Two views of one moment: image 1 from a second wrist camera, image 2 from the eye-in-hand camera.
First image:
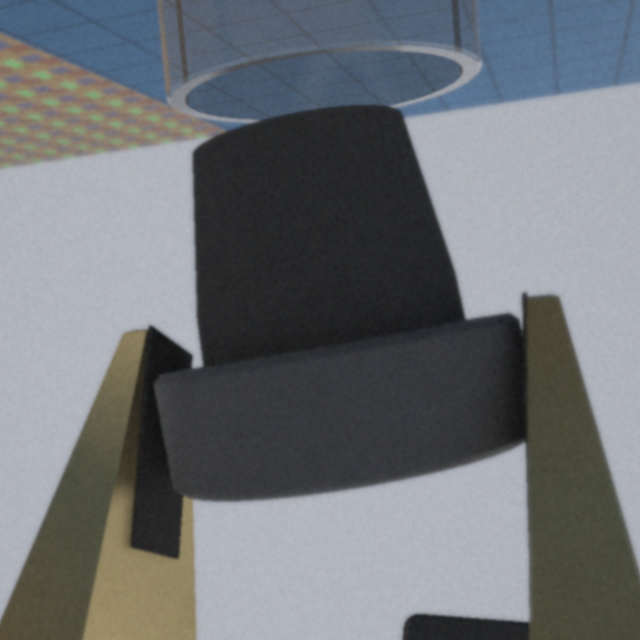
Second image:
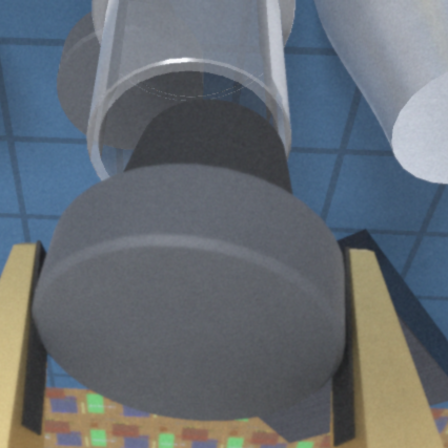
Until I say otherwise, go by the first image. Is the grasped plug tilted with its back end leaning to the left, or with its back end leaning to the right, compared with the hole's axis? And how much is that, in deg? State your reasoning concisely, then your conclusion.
Leading end at [296, 137]
30 mm back along its center line: [337, 371]
If it were straight, that would be at [316, 374]
The difference has a component of 21.2 px to the right
At about 7.8 px/mm, that's 21.2 / 7.8 = 2.7 mm
Its back end leans asin(2.7 / 30) = 5° that way, so its leading end points to the left
=> right, 5 degrees
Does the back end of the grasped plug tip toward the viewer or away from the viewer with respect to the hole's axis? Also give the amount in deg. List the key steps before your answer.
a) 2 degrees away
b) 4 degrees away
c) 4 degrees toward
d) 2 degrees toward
If it were straight, the grasped plug would be seen about 80° from end-on
It's seen about 78° from end-on
Its back end leans 80 - 78 = 2° toward the viewer, so its leading end points away from the viewer
=> d
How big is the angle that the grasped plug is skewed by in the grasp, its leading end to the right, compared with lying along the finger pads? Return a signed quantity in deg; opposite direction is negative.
-6
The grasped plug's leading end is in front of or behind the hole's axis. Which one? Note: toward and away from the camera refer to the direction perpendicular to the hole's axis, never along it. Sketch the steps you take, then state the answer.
The first image: leading end at [296, 137], hole at [322, 89]
The second image: leading end at [210, 160], hole at [187, 148]
Let g be the gap along the axis, d the offset away from the first image's camera, and s the offset to the right in the first image
s ≈ -3.7 mm
In the first image it looks 5.4 mm out along the axis: 0.98 g + 0.21 d = 5.4
In the second image it looks 2.0 mm out along the axis: 0.64 g - 0.74 d - 0.21 s = 2.0
Solving: g = 4.9 mm, d = 2.6 mm
=> behind
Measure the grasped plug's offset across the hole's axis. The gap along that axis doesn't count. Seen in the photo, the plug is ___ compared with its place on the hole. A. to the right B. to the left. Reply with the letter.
B
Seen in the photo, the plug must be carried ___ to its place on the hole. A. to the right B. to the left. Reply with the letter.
A
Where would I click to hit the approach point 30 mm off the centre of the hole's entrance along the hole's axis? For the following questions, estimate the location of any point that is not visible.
[342, 334]
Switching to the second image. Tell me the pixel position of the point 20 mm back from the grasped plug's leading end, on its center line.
[198, 241]
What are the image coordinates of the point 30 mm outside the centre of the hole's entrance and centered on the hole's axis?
[183, 269]
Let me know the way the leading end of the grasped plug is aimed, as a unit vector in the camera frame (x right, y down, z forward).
[0.16, -0.79, 0.59]
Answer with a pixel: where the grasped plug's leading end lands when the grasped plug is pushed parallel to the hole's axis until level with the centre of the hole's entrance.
[211, 142]
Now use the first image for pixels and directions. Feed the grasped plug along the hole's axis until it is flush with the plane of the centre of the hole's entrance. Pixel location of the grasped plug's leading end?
[293, 97]
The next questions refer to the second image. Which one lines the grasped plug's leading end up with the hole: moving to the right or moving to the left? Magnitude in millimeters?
left, 4.3 mm
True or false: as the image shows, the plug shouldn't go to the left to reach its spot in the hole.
False
